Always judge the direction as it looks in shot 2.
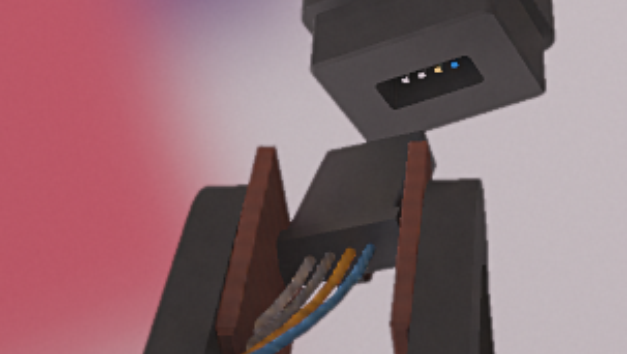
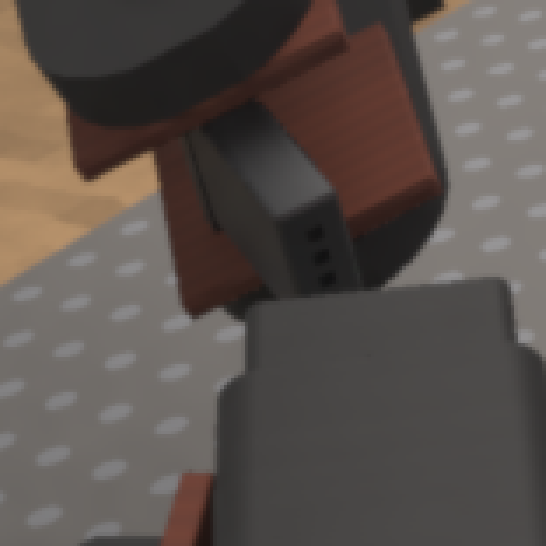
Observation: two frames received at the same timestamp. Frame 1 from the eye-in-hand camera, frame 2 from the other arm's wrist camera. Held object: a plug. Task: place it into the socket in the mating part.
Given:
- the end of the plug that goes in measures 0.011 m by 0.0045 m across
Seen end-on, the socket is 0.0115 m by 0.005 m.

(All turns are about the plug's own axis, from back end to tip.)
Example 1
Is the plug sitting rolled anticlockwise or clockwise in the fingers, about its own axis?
Clockwise
